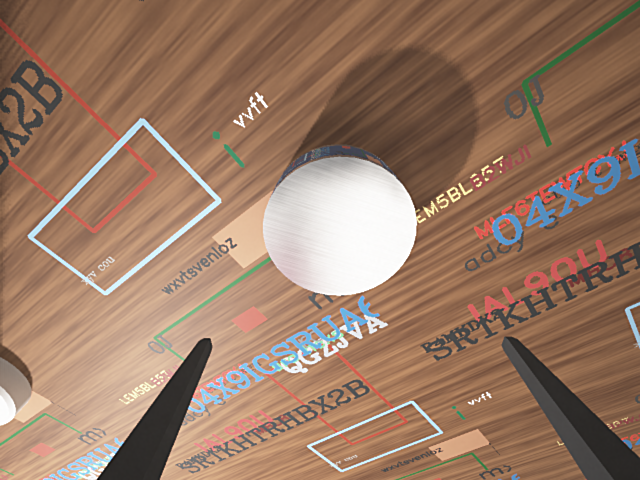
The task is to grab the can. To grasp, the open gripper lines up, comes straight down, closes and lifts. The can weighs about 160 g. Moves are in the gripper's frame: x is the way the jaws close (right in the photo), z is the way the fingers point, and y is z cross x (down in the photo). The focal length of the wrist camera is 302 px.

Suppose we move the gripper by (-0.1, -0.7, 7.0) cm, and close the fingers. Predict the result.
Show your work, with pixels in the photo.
Open fingertips: (249, 236) and (437, 234)
Their height above the table: 3.7 cm
Way in: clear.
Between the pads: nothing. They close 0.2 cm short of it.
Answer: The fingers miss it, and close on air.

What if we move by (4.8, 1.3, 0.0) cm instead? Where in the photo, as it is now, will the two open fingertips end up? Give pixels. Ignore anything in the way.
(344, 366) and (626, 365)

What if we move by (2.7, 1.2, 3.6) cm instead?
(296, 304) and (514, 302)

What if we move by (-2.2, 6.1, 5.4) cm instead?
(223, 347) and (392, 346)

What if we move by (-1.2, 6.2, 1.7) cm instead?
(222, 406) and (428, 406)

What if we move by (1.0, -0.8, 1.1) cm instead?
(243, 304) and (521, 302)

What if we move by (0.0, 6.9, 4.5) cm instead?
(258, 369) and (432, 369)

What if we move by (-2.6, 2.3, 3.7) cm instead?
(192, 320) and (398, 319)

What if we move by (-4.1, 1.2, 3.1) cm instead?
(151, 310) and (371, 308)
